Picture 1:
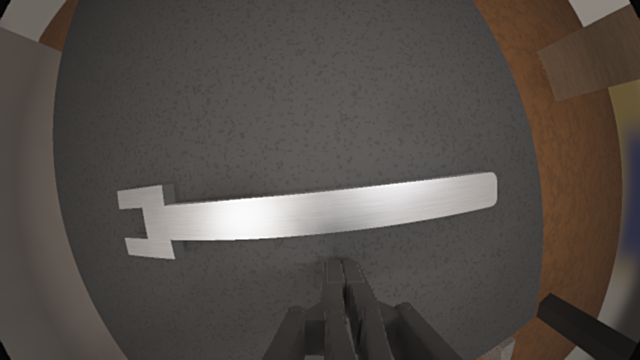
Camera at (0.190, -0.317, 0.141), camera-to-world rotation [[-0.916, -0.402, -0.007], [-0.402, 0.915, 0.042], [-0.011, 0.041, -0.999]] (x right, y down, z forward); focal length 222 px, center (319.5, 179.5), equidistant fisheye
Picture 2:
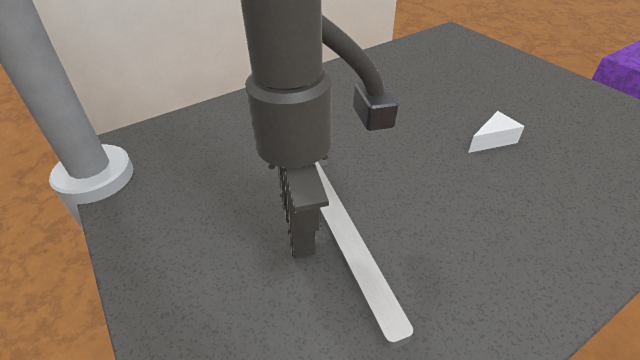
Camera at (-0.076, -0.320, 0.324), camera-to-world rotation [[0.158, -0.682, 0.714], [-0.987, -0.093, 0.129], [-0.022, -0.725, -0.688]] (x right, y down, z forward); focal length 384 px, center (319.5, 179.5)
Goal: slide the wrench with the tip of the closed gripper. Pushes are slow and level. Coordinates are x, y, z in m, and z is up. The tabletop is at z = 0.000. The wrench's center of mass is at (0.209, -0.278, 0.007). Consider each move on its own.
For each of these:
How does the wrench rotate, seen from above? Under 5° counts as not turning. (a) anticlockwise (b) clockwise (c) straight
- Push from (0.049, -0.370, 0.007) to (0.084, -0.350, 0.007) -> c
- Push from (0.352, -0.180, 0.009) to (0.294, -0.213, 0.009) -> c
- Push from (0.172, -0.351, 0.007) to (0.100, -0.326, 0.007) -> b
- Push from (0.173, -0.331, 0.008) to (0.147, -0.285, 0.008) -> b
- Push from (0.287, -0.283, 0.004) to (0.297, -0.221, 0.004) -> a
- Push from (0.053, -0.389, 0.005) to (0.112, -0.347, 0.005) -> c
